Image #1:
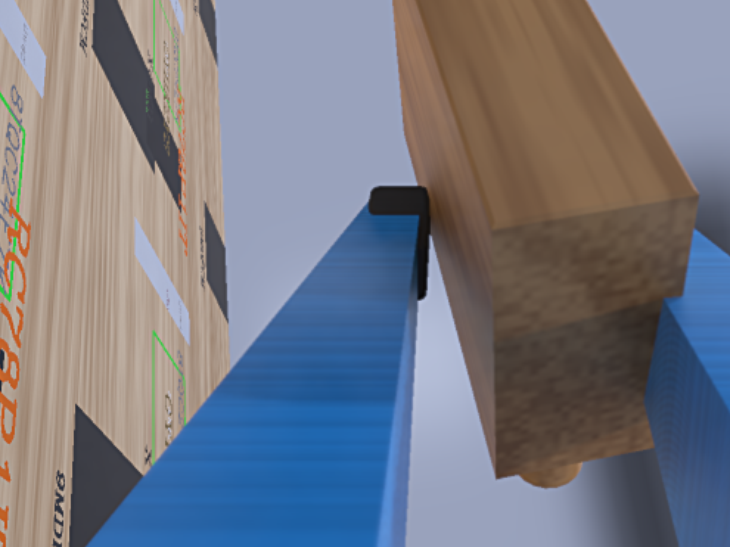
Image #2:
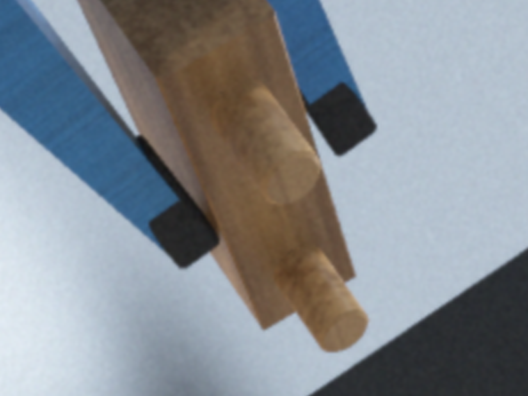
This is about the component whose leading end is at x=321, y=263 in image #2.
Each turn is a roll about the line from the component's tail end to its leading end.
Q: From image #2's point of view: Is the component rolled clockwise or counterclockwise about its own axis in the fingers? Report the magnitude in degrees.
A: clockwise, 11°
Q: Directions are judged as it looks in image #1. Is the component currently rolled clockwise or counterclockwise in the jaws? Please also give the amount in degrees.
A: counterclockwise, 11°
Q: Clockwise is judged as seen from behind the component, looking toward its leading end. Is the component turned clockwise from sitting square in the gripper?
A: no
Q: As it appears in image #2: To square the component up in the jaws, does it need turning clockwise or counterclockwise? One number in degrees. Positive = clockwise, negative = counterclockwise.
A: -11
